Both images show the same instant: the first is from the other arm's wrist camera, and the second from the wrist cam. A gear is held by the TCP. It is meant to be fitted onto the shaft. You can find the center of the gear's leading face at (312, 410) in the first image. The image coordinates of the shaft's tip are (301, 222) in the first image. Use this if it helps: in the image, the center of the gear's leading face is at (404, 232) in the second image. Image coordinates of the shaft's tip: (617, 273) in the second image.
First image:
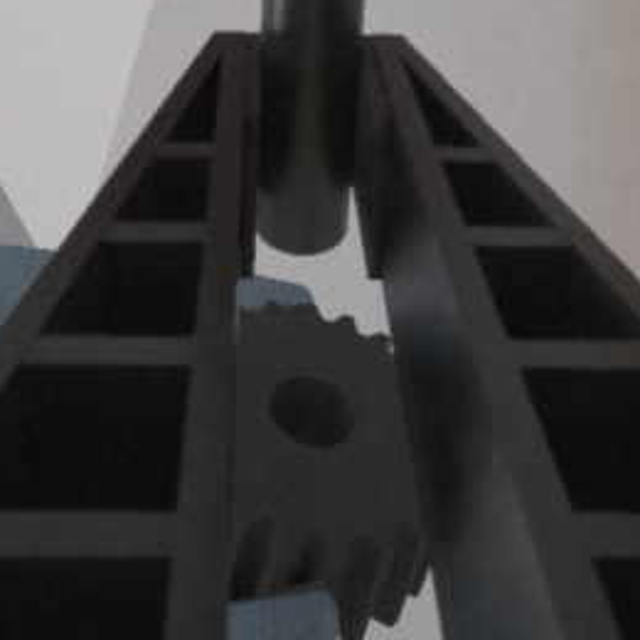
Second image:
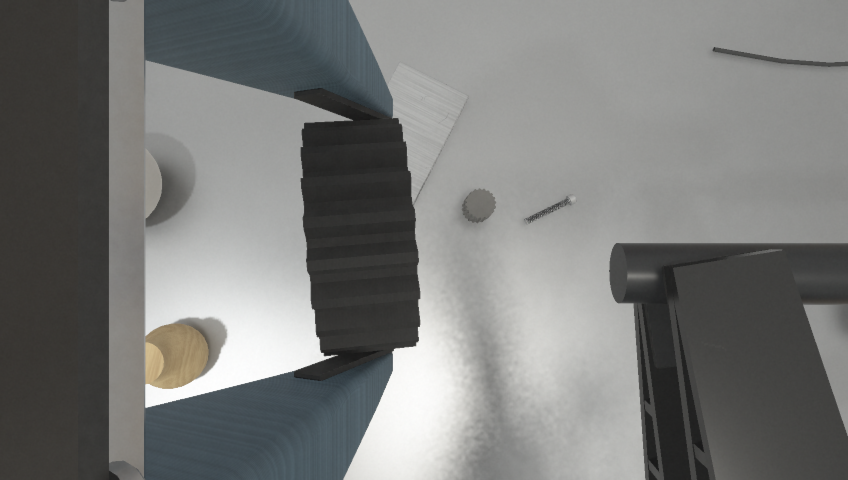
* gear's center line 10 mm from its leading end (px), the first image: (294, 469)
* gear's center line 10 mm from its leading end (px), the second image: (348, 237)
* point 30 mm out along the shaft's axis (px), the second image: (438, 272)
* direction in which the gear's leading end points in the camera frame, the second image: [0.99, -0.08, 0.13]
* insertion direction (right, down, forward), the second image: [1.00, 0.00, -0.06]
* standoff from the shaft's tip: 36.0 mm
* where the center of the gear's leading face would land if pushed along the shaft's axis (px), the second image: (612, 232)
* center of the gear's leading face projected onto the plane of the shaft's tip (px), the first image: (326, 181)
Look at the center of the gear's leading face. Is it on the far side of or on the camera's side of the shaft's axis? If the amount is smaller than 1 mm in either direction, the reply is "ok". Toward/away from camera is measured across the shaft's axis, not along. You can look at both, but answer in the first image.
far side
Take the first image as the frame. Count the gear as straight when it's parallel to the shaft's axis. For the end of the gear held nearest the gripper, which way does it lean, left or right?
left
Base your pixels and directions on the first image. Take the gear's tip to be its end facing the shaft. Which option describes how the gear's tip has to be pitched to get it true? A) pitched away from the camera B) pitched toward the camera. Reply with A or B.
B
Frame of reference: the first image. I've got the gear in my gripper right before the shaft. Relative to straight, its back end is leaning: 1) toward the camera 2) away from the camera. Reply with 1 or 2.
1
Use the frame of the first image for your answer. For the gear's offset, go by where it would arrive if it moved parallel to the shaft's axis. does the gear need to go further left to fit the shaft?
yes
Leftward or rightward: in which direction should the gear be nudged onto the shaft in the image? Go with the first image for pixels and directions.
Leftward
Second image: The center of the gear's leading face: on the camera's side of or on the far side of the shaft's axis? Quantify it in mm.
2.9 mm to the far side
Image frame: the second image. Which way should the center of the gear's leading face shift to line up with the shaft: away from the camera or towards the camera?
towards
